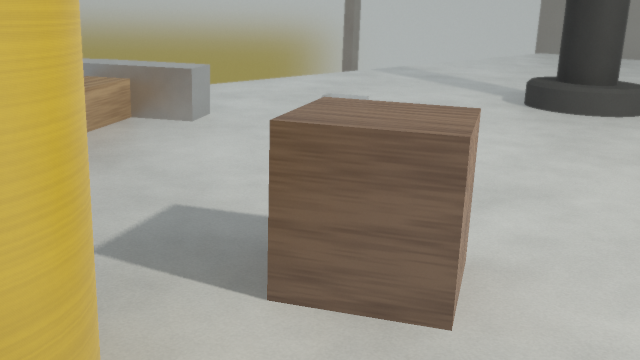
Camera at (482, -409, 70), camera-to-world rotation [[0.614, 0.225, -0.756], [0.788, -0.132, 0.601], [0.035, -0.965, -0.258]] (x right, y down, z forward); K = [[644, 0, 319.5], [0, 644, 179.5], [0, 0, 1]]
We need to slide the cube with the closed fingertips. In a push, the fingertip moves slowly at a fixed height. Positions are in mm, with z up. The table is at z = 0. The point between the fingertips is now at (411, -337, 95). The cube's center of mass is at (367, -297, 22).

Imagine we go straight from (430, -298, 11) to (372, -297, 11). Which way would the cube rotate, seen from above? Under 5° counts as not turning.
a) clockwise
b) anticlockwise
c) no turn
a
